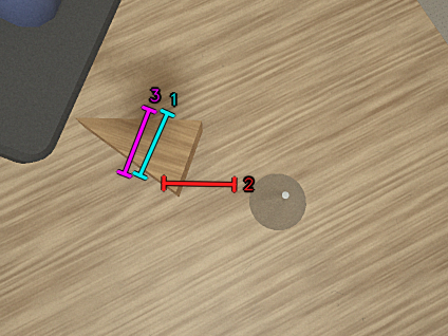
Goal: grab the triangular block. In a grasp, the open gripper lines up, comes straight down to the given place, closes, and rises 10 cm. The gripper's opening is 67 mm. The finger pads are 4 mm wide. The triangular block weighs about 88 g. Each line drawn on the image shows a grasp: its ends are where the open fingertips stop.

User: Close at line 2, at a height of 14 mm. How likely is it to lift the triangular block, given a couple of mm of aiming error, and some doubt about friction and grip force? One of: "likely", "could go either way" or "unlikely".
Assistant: unlikely
